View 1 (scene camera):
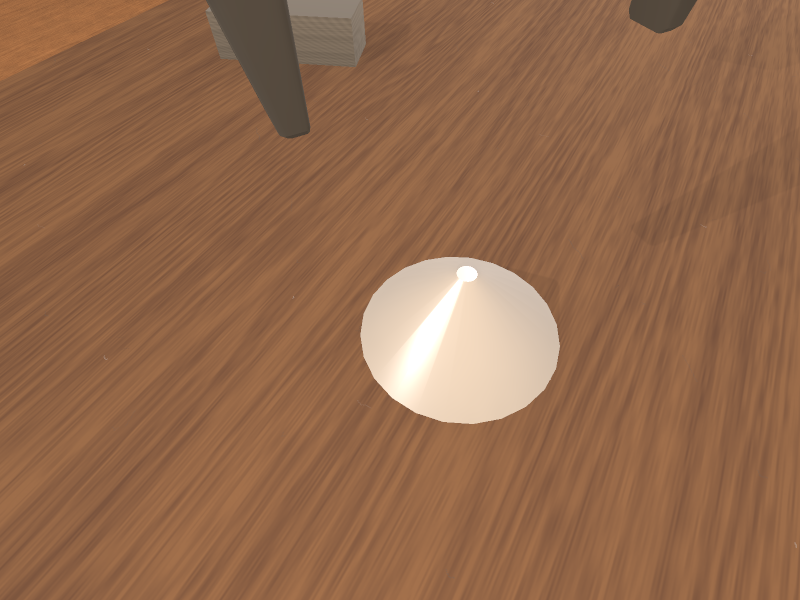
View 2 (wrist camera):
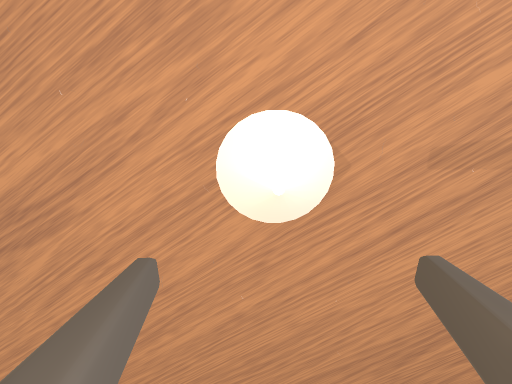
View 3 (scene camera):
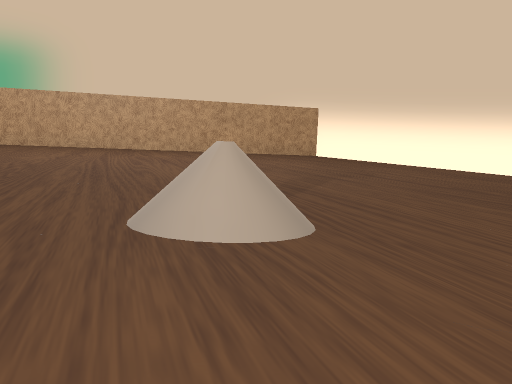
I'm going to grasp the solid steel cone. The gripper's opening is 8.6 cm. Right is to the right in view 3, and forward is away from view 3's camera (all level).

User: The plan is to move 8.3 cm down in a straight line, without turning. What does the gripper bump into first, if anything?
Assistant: Nothing
